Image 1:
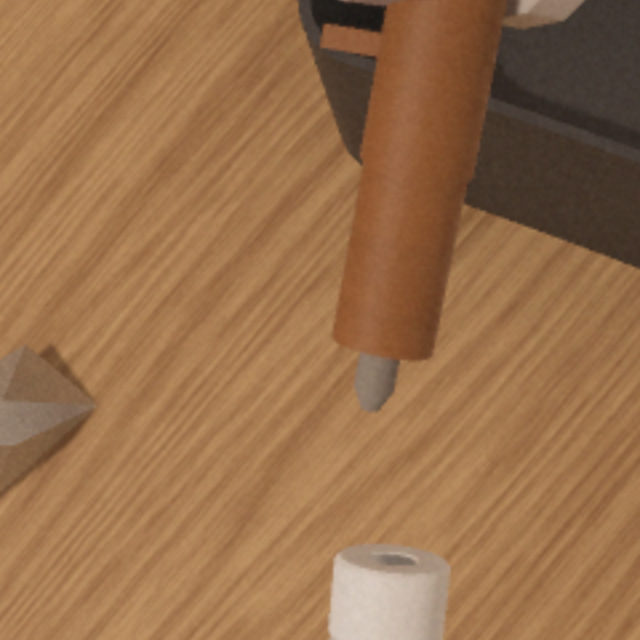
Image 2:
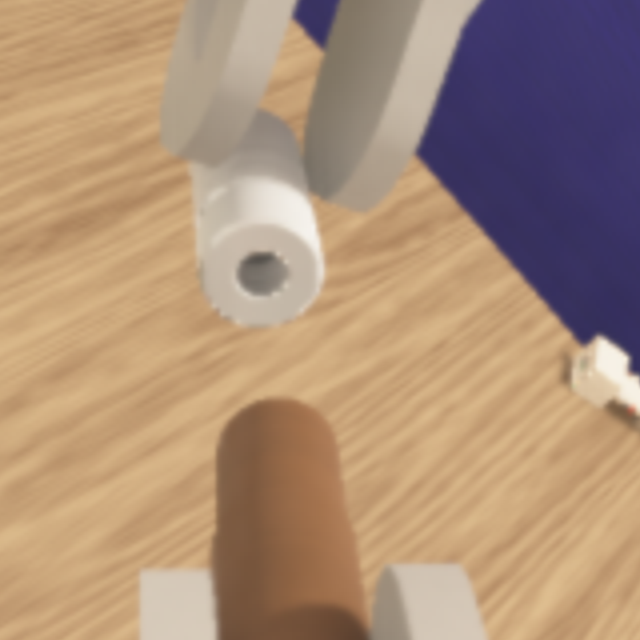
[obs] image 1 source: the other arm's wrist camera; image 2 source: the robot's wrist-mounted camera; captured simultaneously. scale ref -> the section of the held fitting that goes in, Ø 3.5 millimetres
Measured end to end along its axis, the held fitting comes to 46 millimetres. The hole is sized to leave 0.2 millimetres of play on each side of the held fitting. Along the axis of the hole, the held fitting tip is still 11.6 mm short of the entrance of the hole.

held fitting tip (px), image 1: (369, 409)
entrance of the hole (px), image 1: (393, 558)
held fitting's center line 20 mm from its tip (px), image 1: (413, 182)
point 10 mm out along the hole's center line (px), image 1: (404, 442)
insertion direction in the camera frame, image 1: [-0.07, 0.96, 0.27]
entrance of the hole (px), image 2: (261, 275)
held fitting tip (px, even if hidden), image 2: (275, 422)
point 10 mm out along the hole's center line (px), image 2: (270, 338)
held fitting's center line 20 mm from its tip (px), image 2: (283, 543)
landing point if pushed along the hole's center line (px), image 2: (265, 345)
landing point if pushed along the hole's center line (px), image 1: (358, 538)
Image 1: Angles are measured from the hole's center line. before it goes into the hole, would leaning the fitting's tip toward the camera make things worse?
no
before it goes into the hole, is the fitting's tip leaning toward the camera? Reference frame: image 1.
no
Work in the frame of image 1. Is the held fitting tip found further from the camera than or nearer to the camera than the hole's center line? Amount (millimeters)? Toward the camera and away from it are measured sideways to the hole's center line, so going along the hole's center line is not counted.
5.4 mm further
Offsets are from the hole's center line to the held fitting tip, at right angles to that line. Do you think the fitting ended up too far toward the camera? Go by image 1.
No
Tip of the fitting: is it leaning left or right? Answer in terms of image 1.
Left.
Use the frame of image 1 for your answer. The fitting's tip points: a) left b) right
a
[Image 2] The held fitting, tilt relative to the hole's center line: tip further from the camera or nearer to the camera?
further
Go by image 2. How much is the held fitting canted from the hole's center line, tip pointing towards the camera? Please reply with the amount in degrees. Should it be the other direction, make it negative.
-9
